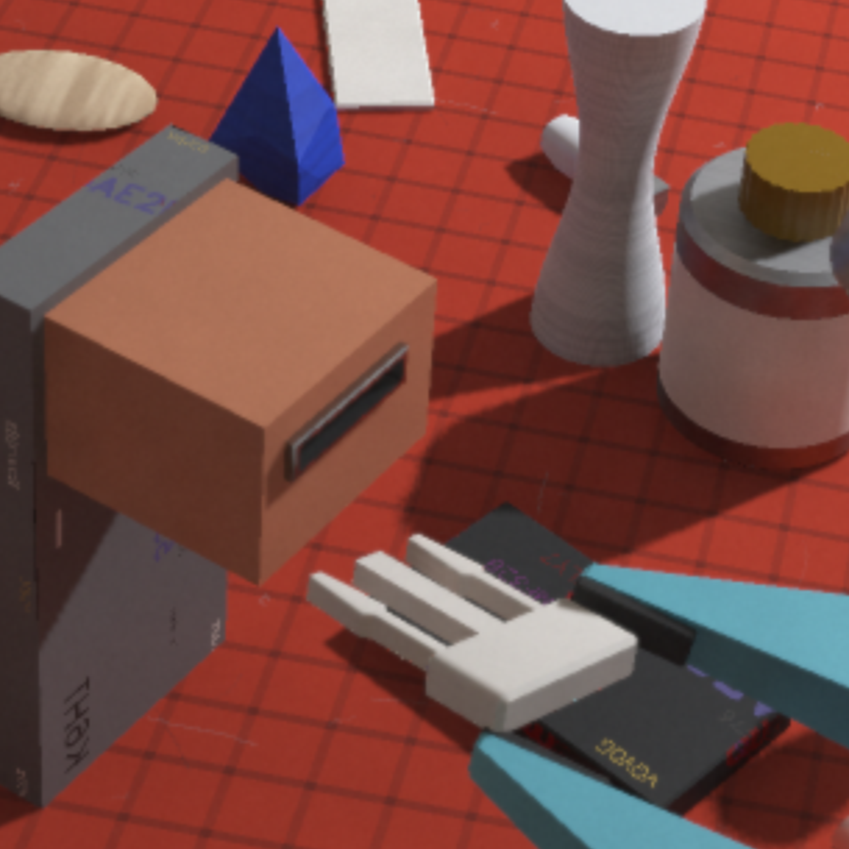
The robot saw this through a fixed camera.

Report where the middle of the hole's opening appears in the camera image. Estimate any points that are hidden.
x=352, y=413
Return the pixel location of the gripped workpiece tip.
x=364, y=566
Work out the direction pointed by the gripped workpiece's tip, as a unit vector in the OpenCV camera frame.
[-0.78, -0.32, 0.54]
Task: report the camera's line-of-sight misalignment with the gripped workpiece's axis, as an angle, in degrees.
53°
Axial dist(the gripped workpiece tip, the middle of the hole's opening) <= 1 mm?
no
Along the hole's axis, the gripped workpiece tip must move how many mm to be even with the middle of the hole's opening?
12.4 mm
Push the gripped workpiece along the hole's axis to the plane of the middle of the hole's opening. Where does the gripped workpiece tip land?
x=297, y=531
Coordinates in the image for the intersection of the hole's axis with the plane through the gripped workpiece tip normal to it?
x=419, y=447
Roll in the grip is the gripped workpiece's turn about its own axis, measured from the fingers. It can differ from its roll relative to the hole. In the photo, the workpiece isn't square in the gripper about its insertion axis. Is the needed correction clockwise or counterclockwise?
Counterclockwise
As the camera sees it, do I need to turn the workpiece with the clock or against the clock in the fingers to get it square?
against
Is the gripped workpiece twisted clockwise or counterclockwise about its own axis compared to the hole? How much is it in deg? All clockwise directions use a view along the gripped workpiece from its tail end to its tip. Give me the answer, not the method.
clockwise, 15°
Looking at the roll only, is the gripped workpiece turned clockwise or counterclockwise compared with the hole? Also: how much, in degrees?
clockwise, 15°
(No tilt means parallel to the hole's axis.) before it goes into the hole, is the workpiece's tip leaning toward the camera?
no
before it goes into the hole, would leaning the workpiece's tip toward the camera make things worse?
no
